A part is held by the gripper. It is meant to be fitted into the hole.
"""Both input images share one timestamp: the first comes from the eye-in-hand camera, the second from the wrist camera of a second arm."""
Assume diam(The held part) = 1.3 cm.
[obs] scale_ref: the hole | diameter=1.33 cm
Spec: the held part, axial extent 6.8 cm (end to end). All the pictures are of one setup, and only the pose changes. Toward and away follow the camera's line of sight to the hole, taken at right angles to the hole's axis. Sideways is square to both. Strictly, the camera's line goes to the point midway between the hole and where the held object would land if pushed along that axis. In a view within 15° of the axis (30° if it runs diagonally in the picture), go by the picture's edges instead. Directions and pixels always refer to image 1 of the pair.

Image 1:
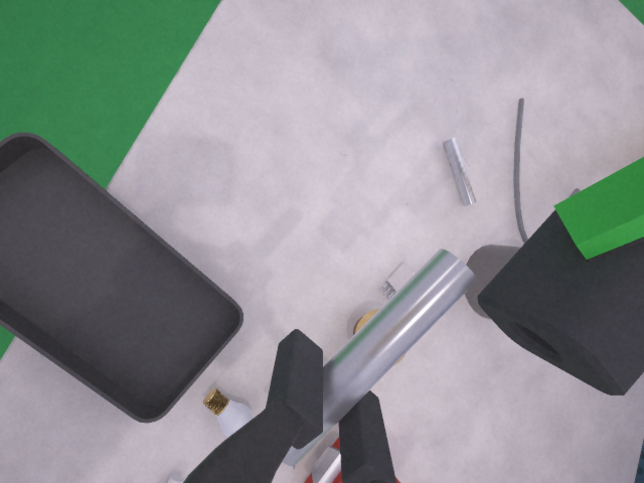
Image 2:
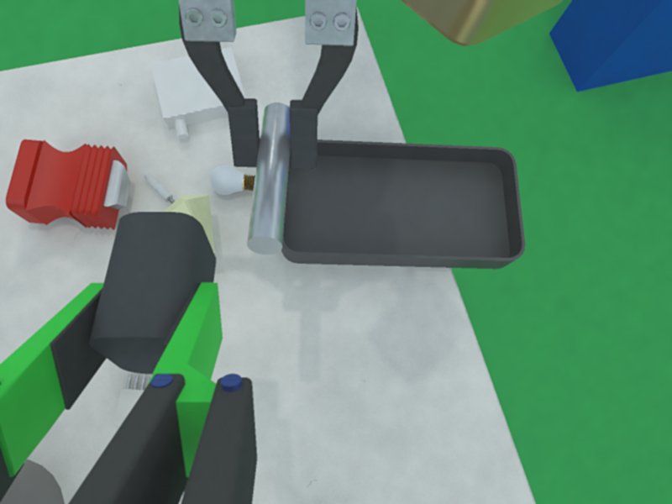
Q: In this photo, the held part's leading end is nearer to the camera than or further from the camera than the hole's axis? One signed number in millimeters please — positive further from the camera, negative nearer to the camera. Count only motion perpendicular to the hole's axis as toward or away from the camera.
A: -17.8
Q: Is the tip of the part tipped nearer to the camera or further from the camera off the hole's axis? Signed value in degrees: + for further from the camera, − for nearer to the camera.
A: -0.6
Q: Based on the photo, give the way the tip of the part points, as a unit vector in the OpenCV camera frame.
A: [0.71, -0.70, 0.03]

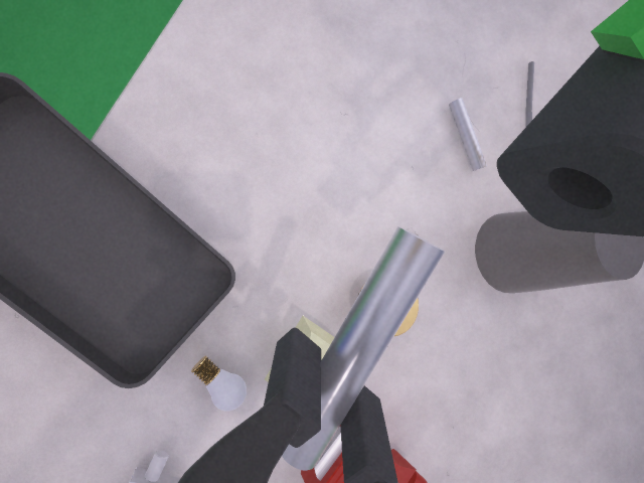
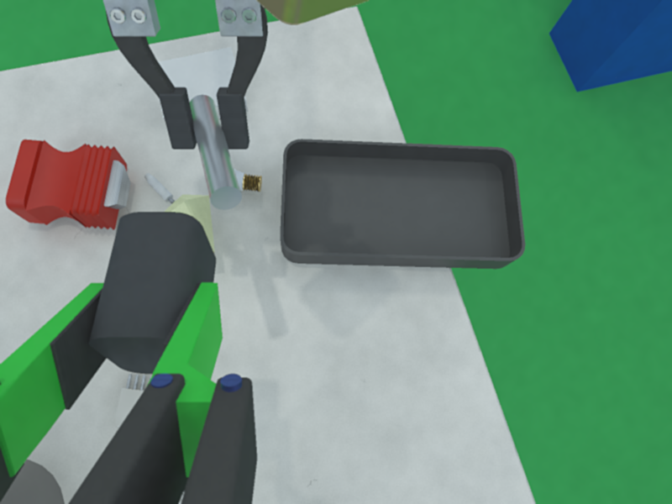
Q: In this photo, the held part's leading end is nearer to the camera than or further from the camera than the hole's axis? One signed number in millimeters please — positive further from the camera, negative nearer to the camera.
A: 4.9
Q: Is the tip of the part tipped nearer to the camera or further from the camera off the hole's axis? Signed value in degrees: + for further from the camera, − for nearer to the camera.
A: -18.0
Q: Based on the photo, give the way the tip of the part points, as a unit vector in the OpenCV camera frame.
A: [0.46, -0.87, -0.18]

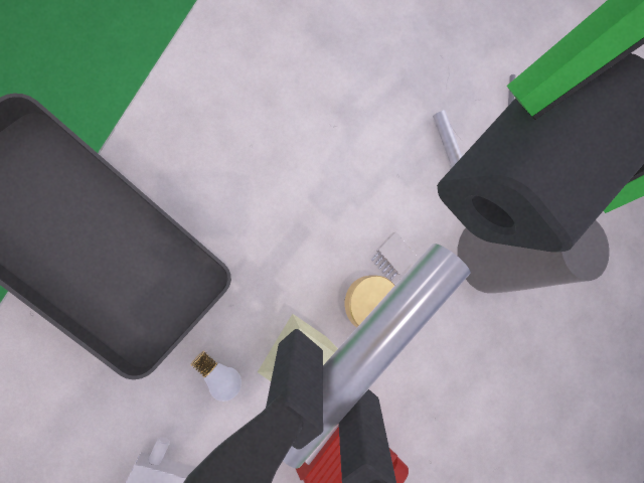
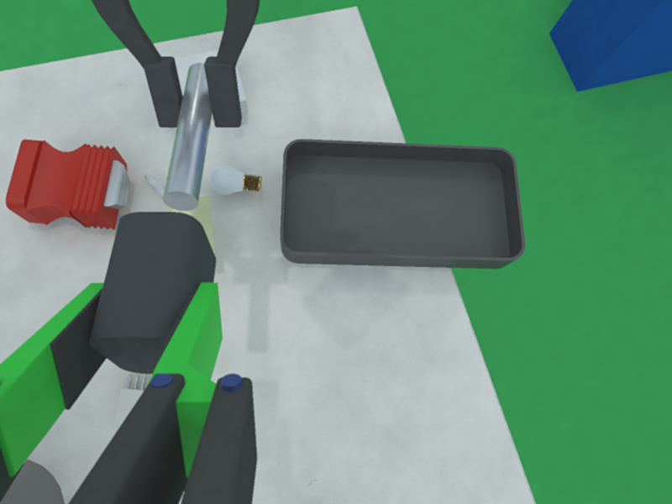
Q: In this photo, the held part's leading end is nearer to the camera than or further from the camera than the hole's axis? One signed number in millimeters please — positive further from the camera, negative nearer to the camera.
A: 0.0
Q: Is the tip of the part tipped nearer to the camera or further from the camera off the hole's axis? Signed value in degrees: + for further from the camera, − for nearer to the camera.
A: 0.0
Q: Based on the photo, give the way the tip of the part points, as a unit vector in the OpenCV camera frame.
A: [0.68, -0.73, 0.07]
